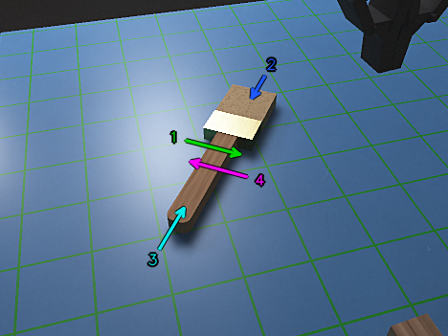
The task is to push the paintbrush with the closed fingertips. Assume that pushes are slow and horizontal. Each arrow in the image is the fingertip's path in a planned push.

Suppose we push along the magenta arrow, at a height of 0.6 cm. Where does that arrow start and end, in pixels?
From [246, 176] to [191, 161]

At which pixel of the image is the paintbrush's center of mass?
[228, 138]

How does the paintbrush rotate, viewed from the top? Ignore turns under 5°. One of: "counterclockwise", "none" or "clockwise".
clockwise
